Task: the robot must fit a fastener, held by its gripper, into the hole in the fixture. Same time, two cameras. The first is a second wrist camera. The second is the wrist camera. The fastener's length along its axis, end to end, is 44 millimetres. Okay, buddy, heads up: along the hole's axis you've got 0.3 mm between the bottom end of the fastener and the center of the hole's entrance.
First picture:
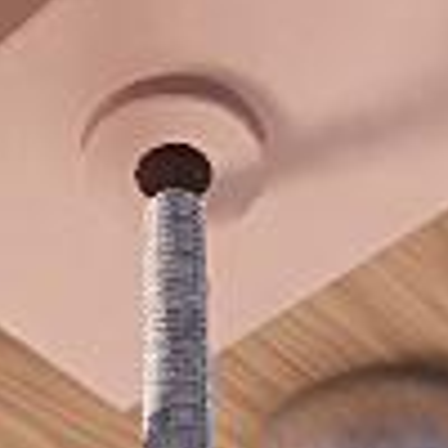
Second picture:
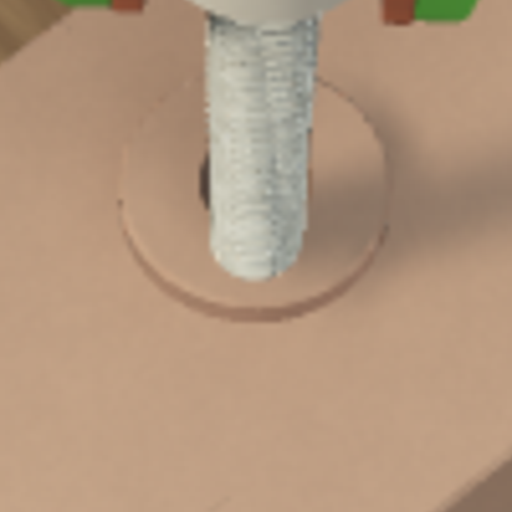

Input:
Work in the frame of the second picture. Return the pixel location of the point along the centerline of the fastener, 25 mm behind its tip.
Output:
(262, 55)
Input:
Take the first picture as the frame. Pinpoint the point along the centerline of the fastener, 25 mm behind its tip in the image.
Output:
(177, 399)
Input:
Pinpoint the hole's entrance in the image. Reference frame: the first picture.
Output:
(173, 174)
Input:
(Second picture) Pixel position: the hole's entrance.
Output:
(255, 181)
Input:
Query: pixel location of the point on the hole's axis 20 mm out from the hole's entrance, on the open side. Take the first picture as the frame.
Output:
(177, 327)
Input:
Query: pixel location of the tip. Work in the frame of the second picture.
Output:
(255, 241)
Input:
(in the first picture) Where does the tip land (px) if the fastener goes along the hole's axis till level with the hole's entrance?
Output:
(174, 210)
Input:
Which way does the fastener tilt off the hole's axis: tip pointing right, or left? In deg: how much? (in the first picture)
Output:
0°
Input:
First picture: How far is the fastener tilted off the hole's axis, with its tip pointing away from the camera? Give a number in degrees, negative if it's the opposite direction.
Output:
2
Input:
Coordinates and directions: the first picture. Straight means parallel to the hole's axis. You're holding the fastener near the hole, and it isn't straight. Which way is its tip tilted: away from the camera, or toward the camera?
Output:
away
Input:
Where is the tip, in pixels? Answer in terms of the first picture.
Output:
(174, 211)
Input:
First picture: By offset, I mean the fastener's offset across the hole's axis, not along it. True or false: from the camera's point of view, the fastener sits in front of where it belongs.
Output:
False
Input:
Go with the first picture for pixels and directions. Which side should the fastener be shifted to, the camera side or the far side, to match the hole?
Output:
The camera side, 4.4 mm.
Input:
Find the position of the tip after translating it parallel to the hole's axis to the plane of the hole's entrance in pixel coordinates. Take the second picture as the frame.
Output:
(255, 242)
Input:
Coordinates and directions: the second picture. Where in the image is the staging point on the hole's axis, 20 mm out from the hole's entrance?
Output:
(263, 44)
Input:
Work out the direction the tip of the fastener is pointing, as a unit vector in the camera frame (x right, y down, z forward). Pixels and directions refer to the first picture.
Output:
[0.01, -0.78, 0.62]
